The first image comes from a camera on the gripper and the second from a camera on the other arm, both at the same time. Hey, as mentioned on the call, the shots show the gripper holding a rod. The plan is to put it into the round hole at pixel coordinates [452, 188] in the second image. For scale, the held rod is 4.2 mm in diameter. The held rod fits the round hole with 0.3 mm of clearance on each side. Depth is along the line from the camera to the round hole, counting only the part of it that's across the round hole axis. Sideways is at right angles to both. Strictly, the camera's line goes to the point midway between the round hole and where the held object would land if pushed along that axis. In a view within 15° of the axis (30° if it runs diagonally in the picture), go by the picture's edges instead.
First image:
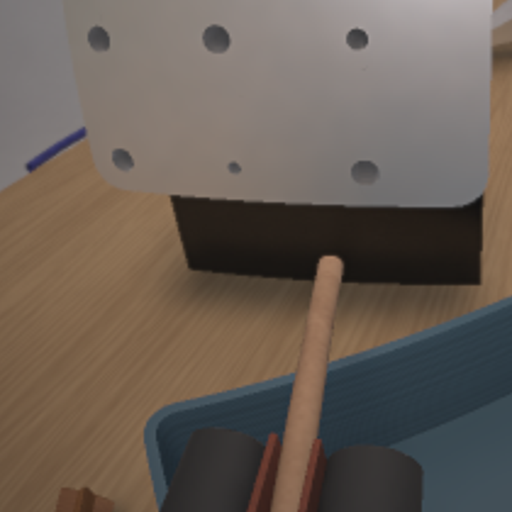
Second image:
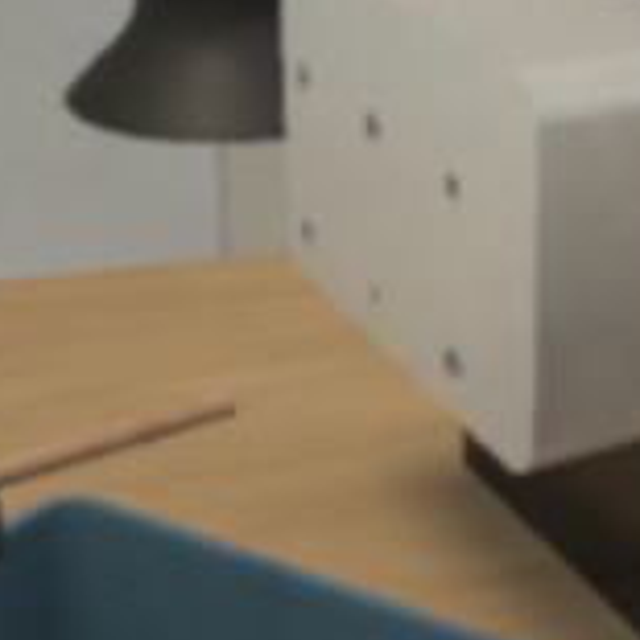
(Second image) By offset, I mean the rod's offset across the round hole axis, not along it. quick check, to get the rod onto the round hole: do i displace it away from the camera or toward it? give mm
toward the camera, 13.7 mm

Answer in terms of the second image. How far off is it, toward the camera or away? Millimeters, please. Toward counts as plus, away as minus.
-13.7 mm
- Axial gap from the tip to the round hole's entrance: 36.8 mm
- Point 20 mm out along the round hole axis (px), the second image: (333, 210)

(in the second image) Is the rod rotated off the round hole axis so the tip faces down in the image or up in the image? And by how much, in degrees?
3.7 degrees up
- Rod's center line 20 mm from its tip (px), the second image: (101, 442)
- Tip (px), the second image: (231, 402)
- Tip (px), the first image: (331, 264)
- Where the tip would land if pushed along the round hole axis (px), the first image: (359, 163)

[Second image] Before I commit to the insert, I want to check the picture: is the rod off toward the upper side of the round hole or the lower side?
It's off toward the lower side in the picture.

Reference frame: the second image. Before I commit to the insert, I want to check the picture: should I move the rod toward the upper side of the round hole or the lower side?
Move it toward the upper side in the picture.
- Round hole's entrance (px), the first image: (357, 39)
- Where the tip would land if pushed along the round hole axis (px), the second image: (450, 350)
